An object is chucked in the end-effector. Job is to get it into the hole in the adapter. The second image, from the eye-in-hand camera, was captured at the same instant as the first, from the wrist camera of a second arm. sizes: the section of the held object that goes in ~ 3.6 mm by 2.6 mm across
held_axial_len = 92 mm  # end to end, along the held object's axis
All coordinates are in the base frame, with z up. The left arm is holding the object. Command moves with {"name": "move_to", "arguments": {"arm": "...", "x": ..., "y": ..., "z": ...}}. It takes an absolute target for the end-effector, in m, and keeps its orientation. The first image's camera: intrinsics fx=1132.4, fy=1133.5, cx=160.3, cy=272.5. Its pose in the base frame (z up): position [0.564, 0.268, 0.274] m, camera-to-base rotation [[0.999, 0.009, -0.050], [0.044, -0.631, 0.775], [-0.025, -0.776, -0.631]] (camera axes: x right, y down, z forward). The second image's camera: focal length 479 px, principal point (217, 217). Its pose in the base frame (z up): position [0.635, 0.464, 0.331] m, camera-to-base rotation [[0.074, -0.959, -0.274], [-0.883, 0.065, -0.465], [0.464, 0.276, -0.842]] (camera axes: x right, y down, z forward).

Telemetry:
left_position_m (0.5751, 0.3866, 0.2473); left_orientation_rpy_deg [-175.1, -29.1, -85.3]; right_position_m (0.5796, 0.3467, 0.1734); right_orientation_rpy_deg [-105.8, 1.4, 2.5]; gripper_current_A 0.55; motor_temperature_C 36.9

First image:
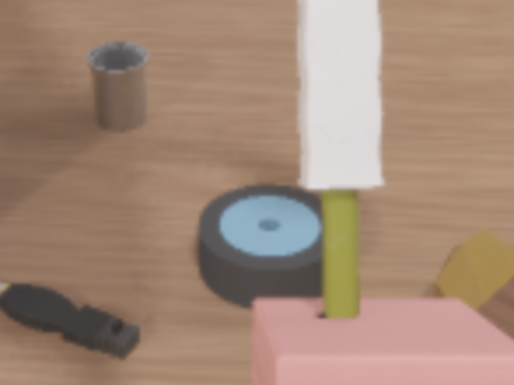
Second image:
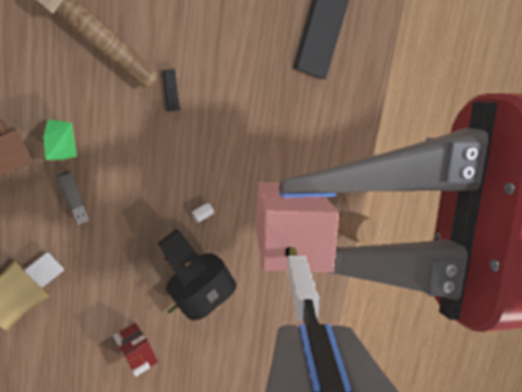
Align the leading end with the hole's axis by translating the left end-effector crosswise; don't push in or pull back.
{"name": "move_to", "arguments": {"arm": "left", "x": 0.5745, "y": 0.3876, "z": 0.2467}}

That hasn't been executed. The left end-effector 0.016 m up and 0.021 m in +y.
{"name": "move_to", "arguments": {"arm": "left", "x": 0.5751, "y": 0.4076, "z": 0.2633}}
